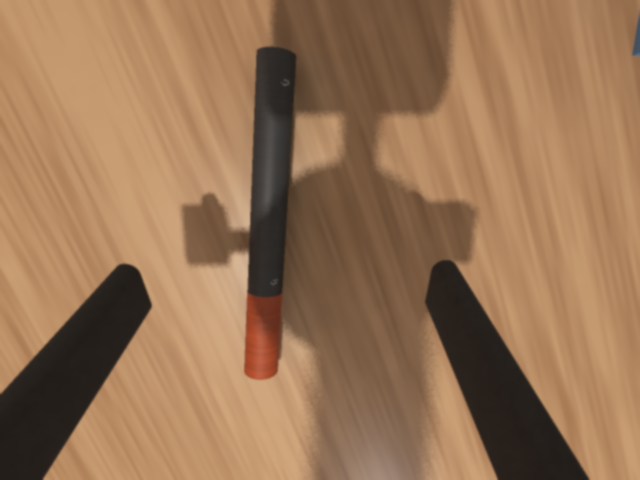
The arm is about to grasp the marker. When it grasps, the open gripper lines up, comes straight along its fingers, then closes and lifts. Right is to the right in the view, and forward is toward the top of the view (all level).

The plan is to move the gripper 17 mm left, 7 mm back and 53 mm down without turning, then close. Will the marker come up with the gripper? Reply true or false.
true
